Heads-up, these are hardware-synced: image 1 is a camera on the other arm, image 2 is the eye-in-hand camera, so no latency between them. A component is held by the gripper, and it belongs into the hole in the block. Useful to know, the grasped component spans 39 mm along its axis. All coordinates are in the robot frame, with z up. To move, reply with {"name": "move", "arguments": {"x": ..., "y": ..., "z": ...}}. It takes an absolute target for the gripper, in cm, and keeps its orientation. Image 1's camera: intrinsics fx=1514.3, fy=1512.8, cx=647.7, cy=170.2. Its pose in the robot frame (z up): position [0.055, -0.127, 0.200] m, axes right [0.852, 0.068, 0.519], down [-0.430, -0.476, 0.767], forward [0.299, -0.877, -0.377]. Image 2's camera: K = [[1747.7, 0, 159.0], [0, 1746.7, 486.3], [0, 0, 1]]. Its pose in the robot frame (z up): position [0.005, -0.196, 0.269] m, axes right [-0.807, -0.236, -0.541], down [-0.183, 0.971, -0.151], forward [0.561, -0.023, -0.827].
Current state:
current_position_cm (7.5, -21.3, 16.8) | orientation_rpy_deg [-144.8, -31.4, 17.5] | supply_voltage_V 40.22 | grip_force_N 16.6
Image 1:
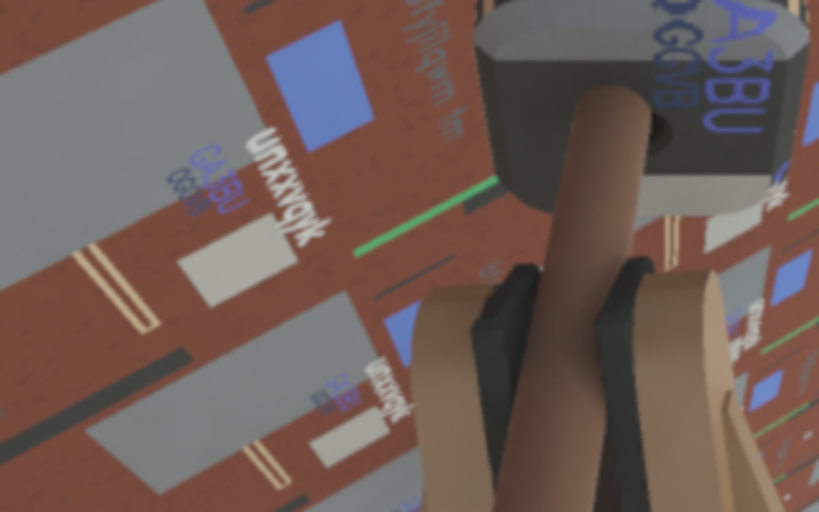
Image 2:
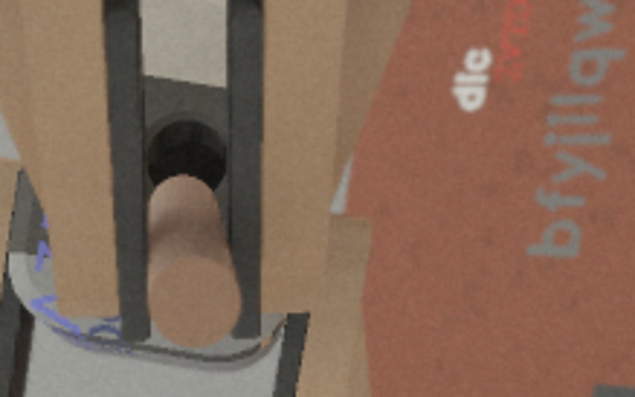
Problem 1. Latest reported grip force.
16.6 N

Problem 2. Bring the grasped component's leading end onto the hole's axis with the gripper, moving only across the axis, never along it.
{"name": "move", "arguments": {"x": 7.6, "y": -21.7, "z": 16.9}}
